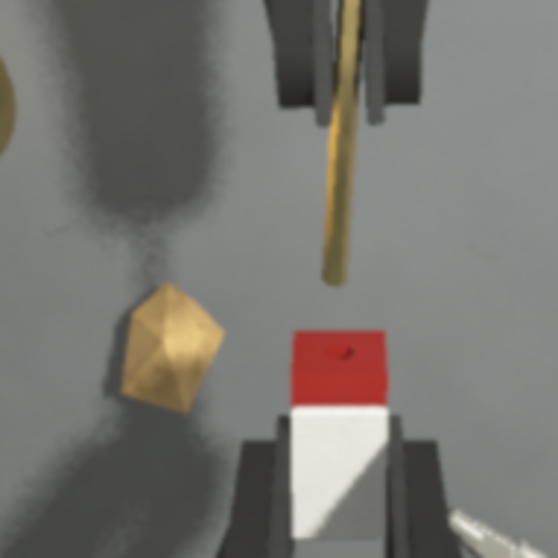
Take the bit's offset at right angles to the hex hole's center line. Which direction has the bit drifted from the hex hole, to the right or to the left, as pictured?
It has drifted to the left.
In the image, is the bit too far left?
Yes
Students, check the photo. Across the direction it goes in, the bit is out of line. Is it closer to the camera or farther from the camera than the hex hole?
Farther
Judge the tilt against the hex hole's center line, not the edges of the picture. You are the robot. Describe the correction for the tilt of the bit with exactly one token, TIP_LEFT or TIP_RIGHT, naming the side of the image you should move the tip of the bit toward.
TIP_RIGHT
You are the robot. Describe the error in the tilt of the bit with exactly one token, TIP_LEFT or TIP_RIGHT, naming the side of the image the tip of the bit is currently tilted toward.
TIP_LEFT
